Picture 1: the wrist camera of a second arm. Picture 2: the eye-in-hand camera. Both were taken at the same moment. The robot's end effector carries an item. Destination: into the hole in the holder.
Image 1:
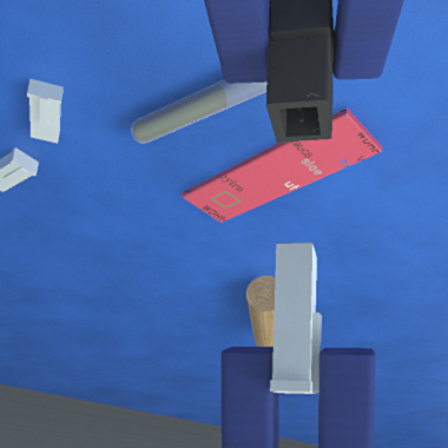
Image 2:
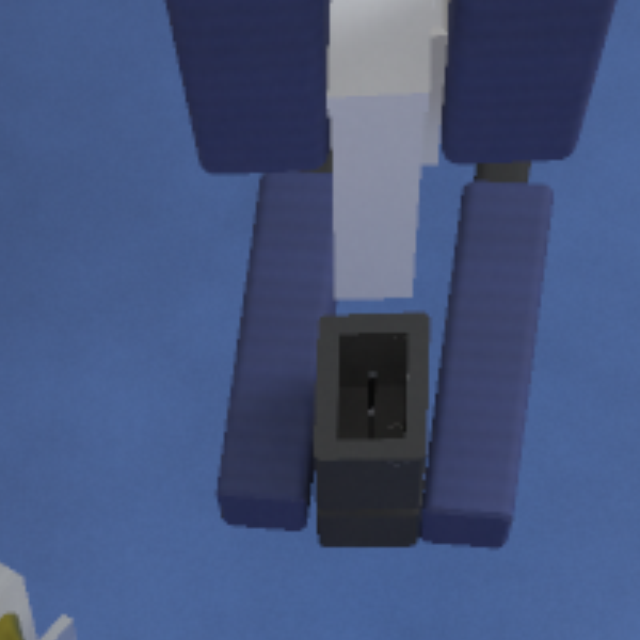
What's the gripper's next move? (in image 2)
It's lined up and straight, so guide it straight in.

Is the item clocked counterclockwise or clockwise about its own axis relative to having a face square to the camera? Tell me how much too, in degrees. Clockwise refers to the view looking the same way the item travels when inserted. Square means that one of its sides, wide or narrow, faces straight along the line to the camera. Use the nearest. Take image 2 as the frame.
Clockwise, 0.4°
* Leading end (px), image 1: (297, 250)
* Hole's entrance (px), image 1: (300, 122)
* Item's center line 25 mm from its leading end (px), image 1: (294, 379)
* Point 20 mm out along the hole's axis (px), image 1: (298, 222)
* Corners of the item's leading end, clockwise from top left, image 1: (276, 242), (312, 241), (316, 256), (283, 257)
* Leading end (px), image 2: (375, 241)
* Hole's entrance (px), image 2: (371, 386)
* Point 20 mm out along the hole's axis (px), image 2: (374, 276)
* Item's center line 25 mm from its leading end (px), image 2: (379, 38)
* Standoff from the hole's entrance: 25.4 mm
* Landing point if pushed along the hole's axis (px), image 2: (371, 386)
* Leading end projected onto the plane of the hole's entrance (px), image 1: (300, 122)
